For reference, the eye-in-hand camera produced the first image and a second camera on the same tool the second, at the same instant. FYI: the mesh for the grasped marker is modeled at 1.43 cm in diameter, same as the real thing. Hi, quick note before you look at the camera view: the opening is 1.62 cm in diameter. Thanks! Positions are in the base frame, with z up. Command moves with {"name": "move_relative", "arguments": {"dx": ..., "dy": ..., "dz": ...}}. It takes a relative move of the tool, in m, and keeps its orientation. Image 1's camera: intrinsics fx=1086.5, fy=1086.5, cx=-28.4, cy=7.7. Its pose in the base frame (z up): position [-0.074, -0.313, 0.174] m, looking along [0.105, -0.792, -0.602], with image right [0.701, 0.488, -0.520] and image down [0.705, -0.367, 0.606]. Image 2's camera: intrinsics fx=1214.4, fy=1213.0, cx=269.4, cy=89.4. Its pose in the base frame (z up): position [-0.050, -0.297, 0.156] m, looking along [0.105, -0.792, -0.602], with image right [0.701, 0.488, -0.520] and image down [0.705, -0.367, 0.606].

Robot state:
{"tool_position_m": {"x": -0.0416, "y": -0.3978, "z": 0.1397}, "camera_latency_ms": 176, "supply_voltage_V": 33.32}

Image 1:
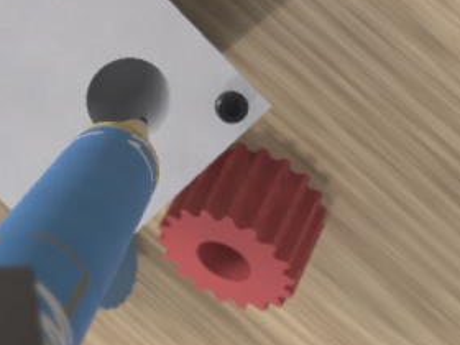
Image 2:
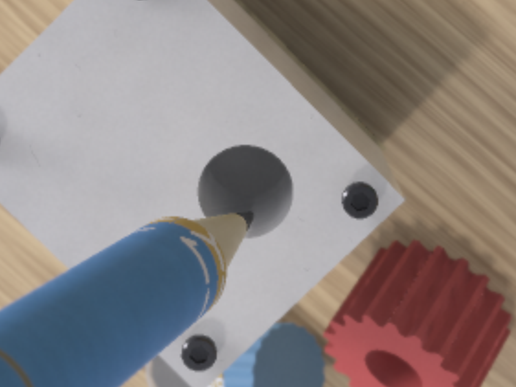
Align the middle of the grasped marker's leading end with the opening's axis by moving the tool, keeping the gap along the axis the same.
{"name": "move_relative", "arguments": {"dx": -0.0016, "dy": 0.0002, "dz": -0.0002}}
